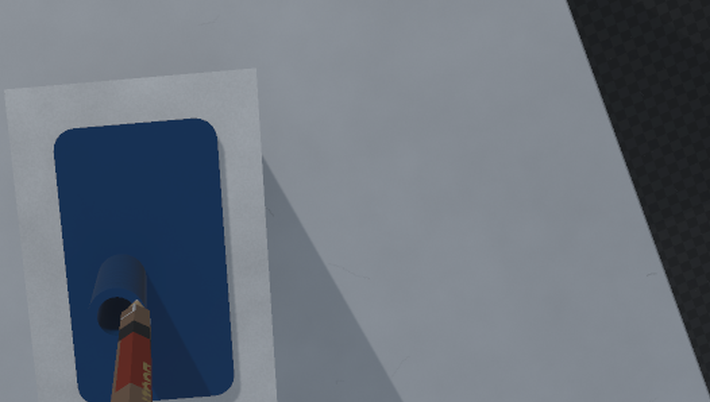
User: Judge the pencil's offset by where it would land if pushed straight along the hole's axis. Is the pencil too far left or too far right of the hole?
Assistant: right
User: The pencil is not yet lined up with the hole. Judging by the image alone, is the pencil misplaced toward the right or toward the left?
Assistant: Toward the right
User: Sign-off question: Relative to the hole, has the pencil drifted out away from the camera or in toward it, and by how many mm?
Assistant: In toward the camera, 8.2 mm
